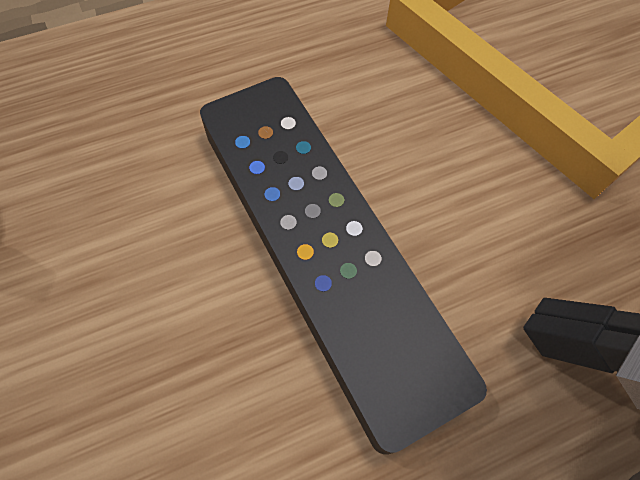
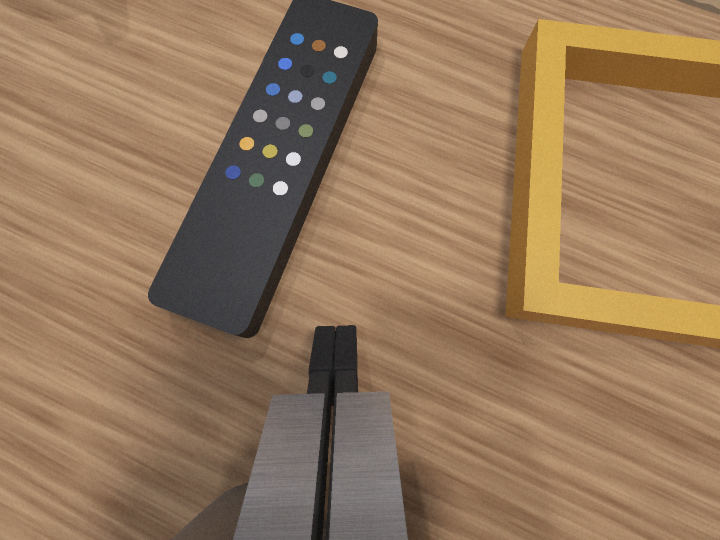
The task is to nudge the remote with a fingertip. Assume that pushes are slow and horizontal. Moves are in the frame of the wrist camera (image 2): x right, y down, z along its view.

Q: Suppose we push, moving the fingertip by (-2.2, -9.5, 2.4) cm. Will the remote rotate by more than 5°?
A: No
